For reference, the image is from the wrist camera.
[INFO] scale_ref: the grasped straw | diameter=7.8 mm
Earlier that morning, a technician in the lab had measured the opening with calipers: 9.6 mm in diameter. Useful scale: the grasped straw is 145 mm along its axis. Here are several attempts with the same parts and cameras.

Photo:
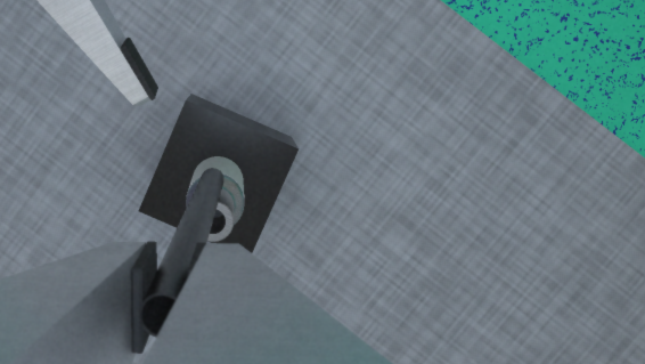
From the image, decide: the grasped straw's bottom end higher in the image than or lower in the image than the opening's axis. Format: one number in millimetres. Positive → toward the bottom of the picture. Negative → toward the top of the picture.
-20.5

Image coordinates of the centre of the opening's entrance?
x=212, y=221

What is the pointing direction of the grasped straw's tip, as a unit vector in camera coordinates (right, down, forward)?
[0.09, -0.11, 0.99]

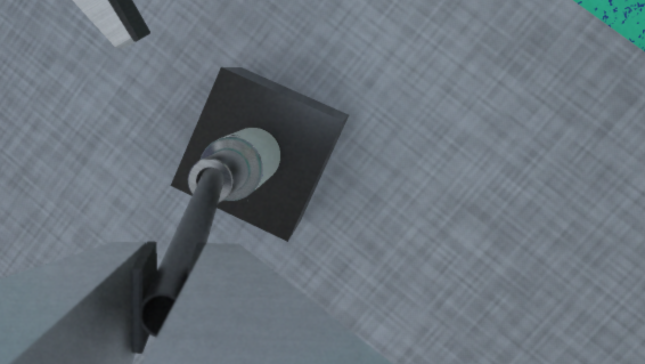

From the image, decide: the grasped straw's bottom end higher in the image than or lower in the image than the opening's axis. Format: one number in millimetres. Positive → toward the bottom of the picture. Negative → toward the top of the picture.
-0.9

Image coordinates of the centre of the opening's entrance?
x=209, y=181

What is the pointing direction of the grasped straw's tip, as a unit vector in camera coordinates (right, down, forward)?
[0.09, -0.11, 0.99]
